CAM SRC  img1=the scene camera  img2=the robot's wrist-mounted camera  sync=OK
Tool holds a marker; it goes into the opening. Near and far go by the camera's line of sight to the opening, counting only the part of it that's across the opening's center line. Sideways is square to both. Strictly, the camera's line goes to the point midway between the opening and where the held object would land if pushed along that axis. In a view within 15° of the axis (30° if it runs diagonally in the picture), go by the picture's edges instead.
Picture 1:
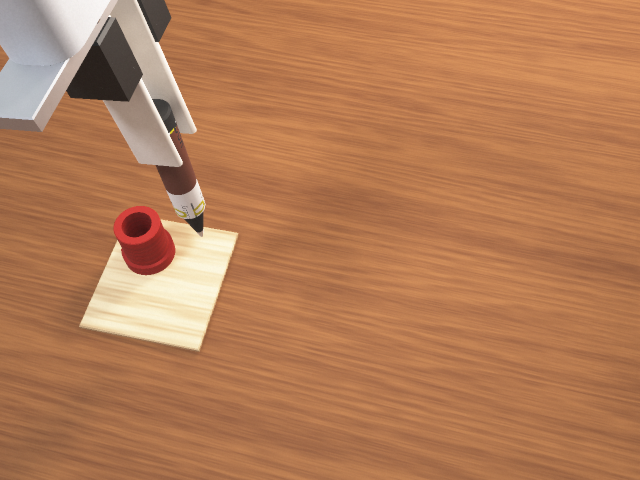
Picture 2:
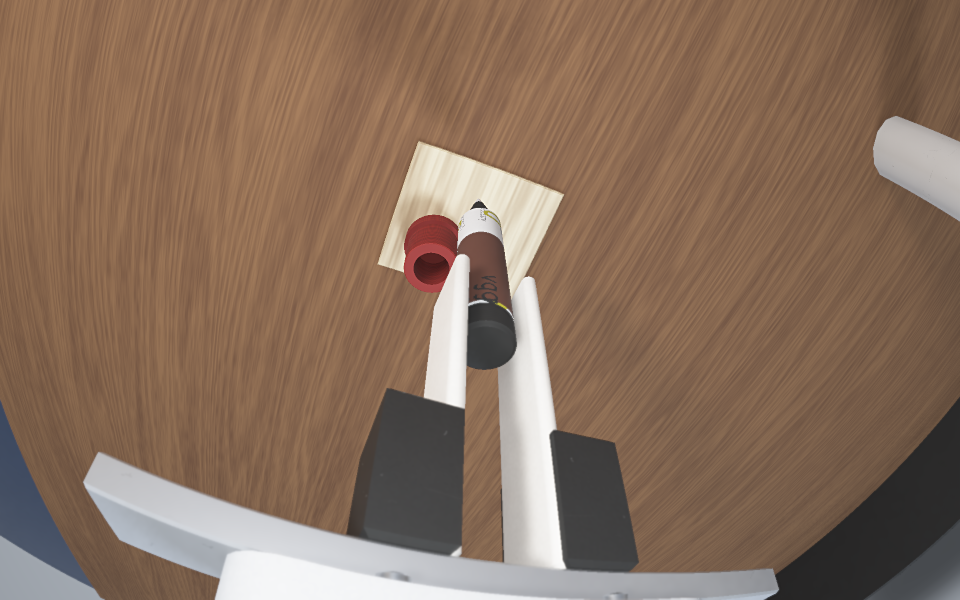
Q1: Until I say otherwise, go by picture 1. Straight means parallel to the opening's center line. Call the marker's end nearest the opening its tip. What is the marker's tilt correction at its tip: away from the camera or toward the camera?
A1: The tip needs 2° away from the camera.
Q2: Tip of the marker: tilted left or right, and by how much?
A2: Right by 2°
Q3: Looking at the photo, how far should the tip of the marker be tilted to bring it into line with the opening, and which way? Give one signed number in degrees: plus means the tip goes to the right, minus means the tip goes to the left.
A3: -2°
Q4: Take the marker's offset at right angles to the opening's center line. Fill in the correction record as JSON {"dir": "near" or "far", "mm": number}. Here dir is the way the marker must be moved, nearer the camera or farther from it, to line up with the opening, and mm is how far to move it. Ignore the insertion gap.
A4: {"dir": "far", "mm": 29.8}
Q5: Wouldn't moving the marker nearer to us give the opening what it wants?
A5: No
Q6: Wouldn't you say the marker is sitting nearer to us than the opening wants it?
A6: Yes
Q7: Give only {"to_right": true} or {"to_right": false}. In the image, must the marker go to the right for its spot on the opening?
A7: {"to_right": false}
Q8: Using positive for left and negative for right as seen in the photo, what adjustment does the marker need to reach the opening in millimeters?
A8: +28.9 mm
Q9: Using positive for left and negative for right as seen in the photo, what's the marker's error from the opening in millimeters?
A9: -28.9 mm
